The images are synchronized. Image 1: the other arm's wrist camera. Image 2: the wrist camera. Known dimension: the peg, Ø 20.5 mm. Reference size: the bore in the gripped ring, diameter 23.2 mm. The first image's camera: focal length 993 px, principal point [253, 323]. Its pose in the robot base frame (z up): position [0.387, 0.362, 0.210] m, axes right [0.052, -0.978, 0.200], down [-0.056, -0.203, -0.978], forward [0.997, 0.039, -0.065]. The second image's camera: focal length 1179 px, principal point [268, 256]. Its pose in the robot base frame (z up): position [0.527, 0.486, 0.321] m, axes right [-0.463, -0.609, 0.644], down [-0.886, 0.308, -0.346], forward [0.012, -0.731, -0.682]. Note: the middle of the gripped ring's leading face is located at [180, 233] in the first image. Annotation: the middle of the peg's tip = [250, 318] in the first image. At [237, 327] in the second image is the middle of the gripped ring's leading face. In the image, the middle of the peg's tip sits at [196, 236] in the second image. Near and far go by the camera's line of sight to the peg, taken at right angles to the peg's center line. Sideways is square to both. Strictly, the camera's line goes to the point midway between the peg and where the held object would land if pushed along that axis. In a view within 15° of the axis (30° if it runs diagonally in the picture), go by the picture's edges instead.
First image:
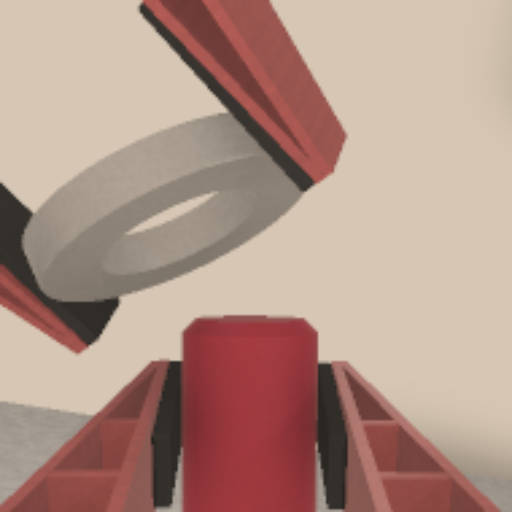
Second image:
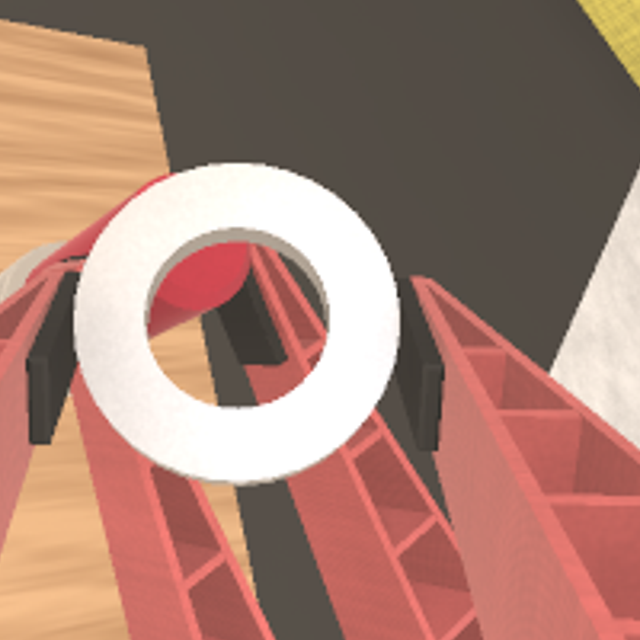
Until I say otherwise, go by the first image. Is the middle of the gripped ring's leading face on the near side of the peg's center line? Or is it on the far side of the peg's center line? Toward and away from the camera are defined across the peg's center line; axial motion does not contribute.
Near side

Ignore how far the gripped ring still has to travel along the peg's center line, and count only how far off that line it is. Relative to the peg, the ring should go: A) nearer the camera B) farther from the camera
B

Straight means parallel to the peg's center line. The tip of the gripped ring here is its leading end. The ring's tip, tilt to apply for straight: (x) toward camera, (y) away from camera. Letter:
y

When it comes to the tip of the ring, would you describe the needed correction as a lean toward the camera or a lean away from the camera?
Away

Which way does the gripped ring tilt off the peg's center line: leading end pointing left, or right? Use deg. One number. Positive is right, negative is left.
25

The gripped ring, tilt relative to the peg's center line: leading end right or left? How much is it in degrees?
Right, 25°
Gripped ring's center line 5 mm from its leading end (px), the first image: [166, 202]
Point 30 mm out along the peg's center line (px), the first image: [251, 117]
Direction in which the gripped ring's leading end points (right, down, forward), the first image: [0.42, 0.89, -0.19]
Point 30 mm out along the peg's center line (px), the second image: [311, 166]
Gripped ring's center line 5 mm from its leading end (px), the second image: [237, 318]
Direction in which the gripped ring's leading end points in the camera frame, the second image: [-0.03, 0.28, 0.96]
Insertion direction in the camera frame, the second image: [-0.52, 0.27, 0.81]
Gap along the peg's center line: 12.4 mm
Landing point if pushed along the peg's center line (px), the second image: [192, 347]
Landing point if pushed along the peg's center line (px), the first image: [180, 323]

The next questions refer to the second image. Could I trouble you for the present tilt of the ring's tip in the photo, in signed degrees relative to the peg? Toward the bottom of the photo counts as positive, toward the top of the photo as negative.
+13°

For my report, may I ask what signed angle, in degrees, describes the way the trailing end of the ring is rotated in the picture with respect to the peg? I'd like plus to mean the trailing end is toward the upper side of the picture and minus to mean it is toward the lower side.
+13°

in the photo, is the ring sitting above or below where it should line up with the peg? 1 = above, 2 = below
2
